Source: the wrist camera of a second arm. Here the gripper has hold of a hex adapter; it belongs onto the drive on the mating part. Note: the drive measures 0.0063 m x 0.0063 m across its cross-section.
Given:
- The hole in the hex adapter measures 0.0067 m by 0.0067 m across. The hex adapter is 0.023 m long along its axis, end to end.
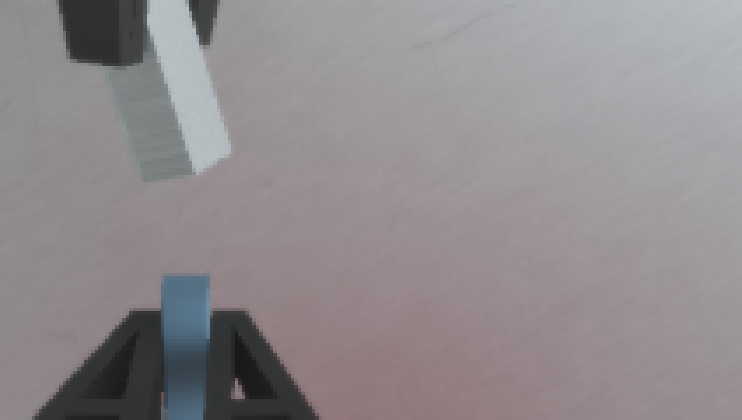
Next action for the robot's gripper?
Tilt the hex adapter's tail end 15 degrees to the right and 6 degrees toward the viewer, pivoting on its leading end. Twist it 12 degrees anticlockwise, as seen from its tail end. Shift the hex adapter 3.6 mm toward the viewer. Then push it straight on.
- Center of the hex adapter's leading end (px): (183, 162)
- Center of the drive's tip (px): (185, 286)
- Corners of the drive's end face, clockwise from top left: (163, 274), (209, 274), (208, 299), (159, 299)
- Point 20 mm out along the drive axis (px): (180, 148)
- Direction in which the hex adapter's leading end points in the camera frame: [0.27, 0.87, 0.41]
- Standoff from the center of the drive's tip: 16.4 mm
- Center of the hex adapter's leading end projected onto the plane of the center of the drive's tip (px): (186, 272)
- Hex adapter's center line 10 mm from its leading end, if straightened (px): (180, 88)
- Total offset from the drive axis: 3.6 mm
